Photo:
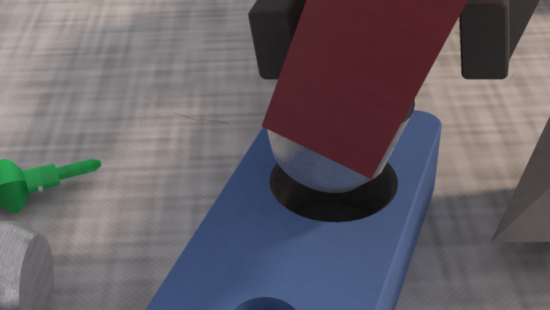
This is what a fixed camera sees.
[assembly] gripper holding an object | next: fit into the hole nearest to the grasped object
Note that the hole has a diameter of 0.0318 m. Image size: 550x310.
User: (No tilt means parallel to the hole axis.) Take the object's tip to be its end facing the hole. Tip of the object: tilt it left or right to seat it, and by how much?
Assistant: Right by 18°
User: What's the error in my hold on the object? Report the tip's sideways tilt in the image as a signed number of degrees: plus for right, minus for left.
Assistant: -18°
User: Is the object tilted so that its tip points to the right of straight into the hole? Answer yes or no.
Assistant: no
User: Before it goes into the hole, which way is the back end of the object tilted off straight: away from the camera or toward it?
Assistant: The back end is tilted 5° toward the camera.
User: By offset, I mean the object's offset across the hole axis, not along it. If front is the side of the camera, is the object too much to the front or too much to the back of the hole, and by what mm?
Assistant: Too much to the front, 3.4 mm.
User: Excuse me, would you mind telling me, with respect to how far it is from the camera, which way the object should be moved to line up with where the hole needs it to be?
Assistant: Farther from the camera
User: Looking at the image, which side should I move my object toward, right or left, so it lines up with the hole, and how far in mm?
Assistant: Right, 3.7 mm
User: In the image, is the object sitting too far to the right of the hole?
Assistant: No
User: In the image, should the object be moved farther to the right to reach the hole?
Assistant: Yes
